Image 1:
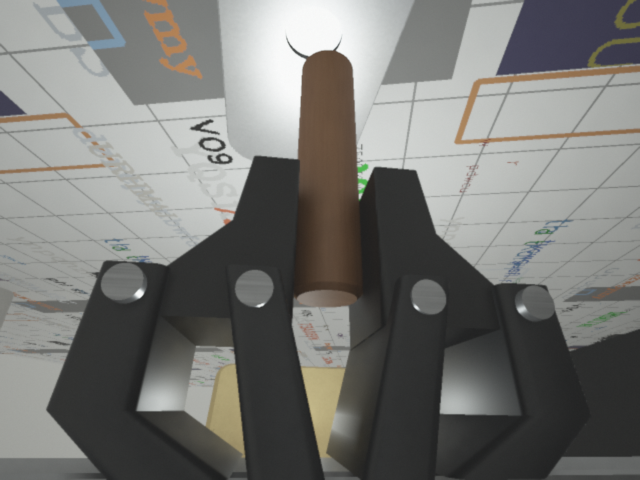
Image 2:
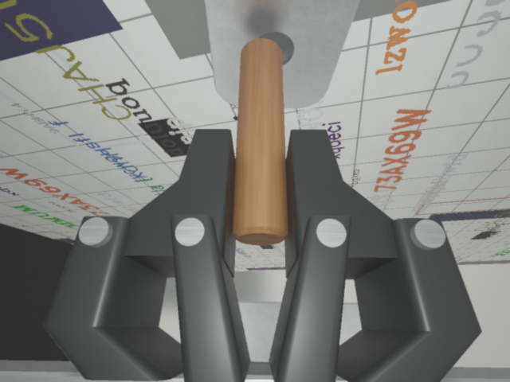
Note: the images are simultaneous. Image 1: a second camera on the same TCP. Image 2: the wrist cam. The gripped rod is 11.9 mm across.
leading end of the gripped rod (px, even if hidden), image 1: [327, 70]
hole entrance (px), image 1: [313, 35]
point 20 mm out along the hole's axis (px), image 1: [312, 99]
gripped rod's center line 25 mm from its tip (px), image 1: [327, 156]
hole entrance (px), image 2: [273, 50]
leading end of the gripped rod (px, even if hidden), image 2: [261, 54]
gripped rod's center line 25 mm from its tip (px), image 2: [260, 125]
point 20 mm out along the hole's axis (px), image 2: [274, 101]
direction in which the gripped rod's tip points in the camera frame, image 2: [0.01, -0.91, 0.41]
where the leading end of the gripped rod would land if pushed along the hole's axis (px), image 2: [261, 39]
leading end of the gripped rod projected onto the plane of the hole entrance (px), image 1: [327, 52]

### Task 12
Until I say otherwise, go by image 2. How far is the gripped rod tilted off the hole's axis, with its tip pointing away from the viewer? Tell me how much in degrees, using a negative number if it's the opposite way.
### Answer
0

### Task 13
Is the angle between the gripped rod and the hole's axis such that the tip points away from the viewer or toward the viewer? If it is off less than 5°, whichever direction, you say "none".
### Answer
none

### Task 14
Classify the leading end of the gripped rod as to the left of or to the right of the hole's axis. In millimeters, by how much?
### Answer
3.6 mm left

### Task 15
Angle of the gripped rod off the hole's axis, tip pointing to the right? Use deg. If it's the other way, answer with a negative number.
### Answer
0

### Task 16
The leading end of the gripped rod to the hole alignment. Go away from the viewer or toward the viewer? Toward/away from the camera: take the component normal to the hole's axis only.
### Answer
away

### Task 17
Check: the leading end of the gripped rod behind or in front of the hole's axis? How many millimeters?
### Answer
3.9 mm in front

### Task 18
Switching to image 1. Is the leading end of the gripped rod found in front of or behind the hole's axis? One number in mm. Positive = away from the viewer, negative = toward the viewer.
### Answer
4.2

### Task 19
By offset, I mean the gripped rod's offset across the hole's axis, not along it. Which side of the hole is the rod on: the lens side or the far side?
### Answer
the far side
